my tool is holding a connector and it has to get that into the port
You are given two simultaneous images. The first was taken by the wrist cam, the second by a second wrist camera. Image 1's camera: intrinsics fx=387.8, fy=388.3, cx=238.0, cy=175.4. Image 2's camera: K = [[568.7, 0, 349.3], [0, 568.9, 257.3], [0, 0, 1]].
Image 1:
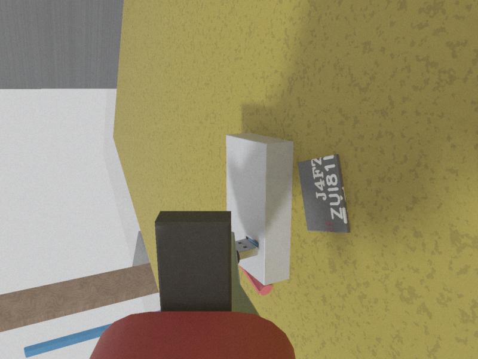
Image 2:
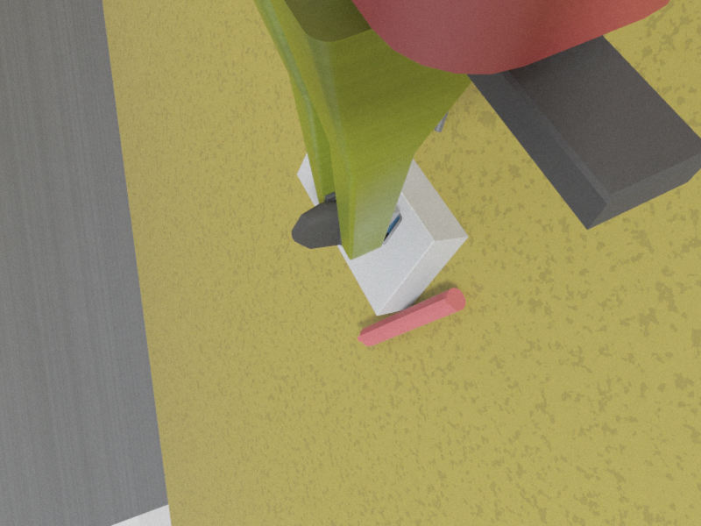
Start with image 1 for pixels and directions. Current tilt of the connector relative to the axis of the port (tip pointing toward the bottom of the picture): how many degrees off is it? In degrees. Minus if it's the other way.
-2
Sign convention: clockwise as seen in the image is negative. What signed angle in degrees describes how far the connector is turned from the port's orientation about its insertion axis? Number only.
-3
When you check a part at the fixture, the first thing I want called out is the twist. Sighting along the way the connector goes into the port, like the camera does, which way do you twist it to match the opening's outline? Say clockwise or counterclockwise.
counterclockwise
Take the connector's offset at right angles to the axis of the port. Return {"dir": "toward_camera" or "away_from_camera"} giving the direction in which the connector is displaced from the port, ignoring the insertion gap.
{"dir": "toward_camera"}
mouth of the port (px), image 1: (251,243)
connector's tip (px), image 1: (251,246)
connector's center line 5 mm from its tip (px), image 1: (243,248)
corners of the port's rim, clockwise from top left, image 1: (245,235), (257,243), (257,252), (245,244)
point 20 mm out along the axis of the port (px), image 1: (217,251)
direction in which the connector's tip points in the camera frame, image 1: [0.87, -0.14, 0.47]
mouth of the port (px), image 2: (388,224)
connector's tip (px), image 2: (389,218)
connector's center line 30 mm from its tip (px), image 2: (316,226)
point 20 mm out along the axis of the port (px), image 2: (341,229)
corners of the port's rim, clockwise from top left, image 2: (393,207), (400,218), (384,241), (377,231)
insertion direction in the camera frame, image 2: [0.80, -0.11, 0.58]
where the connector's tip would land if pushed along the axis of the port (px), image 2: (393,217)
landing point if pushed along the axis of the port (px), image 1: (254,245)
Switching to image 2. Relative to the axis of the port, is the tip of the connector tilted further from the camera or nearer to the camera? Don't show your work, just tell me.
further
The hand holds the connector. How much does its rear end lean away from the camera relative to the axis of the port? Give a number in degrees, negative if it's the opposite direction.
-2
